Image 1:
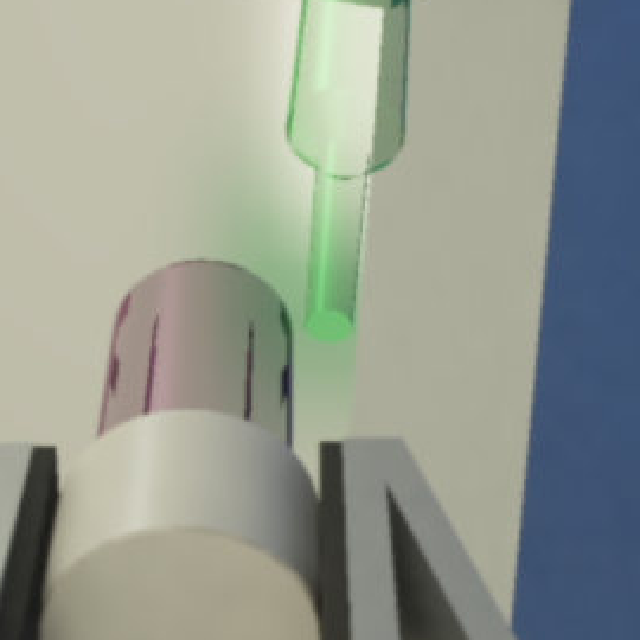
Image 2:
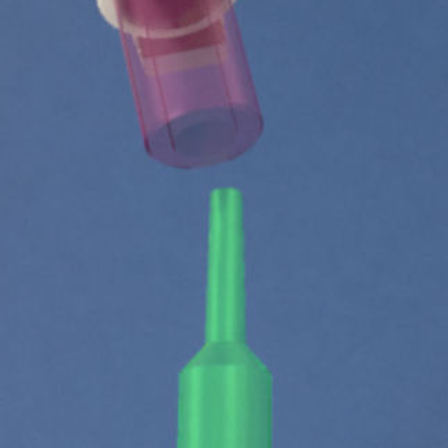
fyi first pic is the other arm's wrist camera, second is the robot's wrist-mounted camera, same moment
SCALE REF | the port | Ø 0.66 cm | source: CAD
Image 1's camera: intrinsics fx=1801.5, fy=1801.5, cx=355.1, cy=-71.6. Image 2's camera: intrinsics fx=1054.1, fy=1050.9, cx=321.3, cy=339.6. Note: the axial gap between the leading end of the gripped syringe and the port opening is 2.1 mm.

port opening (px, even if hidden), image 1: (203, 332)
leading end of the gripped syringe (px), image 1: (328, 326)
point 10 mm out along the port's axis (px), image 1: (209, 249)
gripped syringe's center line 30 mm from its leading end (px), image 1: (352, 45)
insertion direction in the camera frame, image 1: [0.03, 0.39, -0.92]
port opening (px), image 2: (205, 139)
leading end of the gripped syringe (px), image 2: (226, 194)
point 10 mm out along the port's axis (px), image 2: (226, 229)
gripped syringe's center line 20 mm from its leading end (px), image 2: (225, 380)
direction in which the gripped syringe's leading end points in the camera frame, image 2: [-0.02, -0.97, 0.25]
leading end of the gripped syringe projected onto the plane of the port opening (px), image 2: (222, 176)
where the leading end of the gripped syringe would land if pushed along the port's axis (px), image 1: (328, 345)
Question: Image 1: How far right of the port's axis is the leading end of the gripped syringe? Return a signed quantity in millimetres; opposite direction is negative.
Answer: 8.3
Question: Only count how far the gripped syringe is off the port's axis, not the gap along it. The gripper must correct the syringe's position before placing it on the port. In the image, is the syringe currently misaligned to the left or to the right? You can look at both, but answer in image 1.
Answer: To the right
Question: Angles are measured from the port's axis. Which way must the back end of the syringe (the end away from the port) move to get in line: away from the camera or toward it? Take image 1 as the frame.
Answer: Away from the camera
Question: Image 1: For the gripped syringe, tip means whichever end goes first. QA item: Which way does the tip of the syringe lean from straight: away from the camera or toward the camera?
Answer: The tip leans 13° away from the camera.
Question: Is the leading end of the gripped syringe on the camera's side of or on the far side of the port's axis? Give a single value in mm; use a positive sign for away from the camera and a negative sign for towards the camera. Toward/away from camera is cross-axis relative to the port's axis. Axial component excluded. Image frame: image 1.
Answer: 0.9
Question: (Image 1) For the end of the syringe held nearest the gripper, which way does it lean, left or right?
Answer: right
